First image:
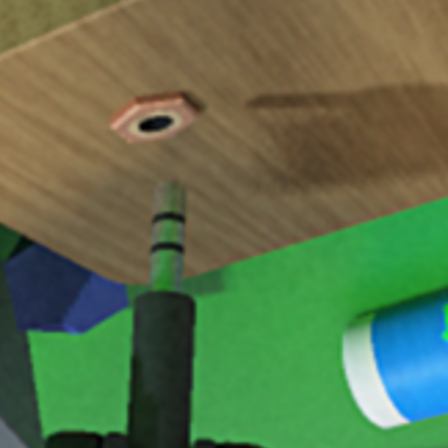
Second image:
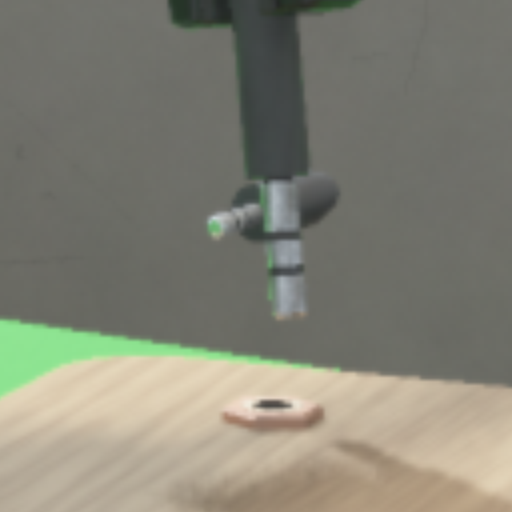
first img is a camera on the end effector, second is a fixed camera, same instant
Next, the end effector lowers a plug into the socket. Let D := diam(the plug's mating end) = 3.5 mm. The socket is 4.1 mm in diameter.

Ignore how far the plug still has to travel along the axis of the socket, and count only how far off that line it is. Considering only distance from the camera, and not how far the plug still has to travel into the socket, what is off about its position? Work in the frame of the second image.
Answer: It is too far from the camera
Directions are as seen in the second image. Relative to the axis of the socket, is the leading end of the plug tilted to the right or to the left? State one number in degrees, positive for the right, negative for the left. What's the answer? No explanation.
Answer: +5.4
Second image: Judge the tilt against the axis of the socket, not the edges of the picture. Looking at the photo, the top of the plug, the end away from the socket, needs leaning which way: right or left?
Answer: right
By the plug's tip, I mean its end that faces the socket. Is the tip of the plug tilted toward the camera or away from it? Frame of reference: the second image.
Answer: toward
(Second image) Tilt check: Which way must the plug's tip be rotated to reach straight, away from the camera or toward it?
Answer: The tip must be rotated 12.2° away from the camera.
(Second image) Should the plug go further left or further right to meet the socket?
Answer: left
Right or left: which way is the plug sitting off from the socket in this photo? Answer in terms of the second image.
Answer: right
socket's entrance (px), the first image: (155, 123)
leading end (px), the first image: (171, 184)
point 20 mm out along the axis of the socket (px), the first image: (186, 289)
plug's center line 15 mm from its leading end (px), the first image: (164, 311)
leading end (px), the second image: (290, 318)
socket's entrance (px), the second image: (272, 405)
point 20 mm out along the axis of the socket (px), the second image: (274, 207)
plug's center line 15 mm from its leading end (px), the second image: (277, 167)
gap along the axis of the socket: 8.5 mm
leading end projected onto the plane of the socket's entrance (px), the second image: (289, 402)
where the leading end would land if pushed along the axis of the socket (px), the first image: (157, 114)
